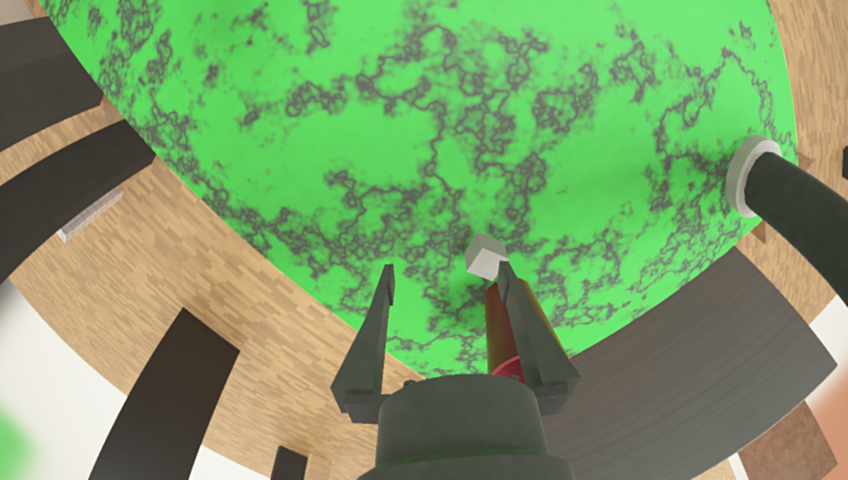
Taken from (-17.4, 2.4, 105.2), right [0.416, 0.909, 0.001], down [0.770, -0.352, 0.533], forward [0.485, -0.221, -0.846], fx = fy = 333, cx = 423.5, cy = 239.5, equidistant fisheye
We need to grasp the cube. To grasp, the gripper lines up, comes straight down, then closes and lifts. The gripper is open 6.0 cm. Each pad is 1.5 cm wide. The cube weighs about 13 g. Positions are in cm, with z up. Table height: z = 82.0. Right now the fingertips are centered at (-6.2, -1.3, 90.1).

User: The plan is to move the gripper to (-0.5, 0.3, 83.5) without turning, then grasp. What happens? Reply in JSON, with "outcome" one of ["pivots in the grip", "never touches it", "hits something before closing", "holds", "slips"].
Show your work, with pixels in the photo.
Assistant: Open fingertips: (449, 267) and (520, 265)
Their height above the table: 1.5 cm
Way in: clear.
The fingers overlap it by 0.9 cm from their tips.
Width at the pads: 2.8 cm
Once gripped, the pads press on it about 10° from head-on.
Weight: about 13 g
Center of mass: (485, 256), 0.8 cm horizontally from the middle of where it's gripped
The pads can hold that.
Answer: {"outcome": "holds"}

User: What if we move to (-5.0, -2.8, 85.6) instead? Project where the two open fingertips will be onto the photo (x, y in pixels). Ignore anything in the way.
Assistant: (387, 253) and (470, 252)

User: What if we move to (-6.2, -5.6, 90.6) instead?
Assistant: (331, 301) and (429, 301)
